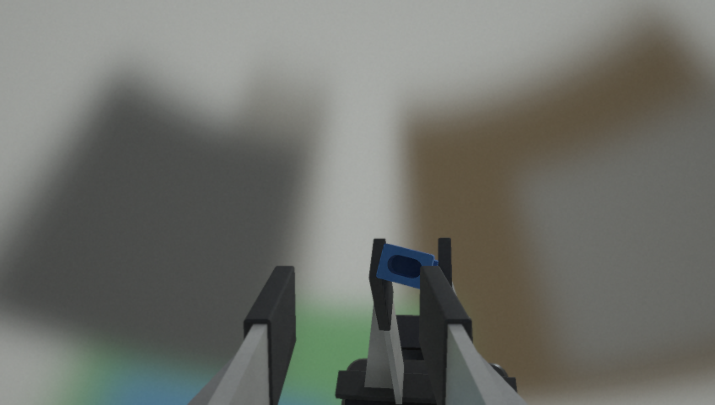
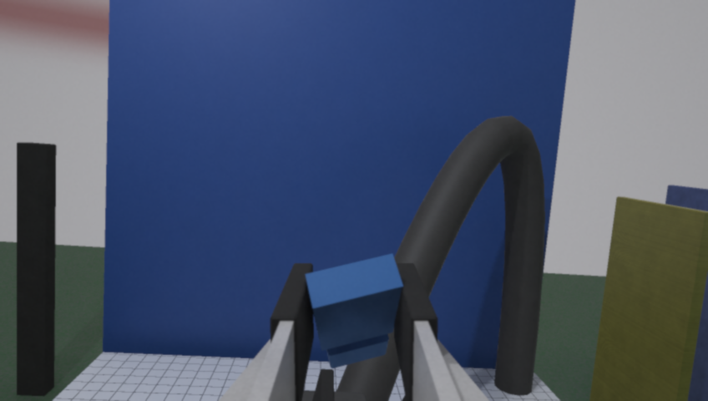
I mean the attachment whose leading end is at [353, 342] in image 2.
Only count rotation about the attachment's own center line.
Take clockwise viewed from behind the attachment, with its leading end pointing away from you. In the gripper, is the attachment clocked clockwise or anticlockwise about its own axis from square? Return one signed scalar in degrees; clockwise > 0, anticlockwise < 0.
-14
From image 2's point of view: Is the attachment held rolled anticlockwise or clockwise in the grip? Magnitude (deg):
Anticlockwise, 14°
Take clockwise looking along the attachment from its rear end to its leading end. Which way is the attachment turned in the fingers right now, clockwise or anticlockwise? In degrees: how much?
Anticlockwise, 14°
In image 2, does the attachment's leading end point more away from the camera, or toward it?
Away
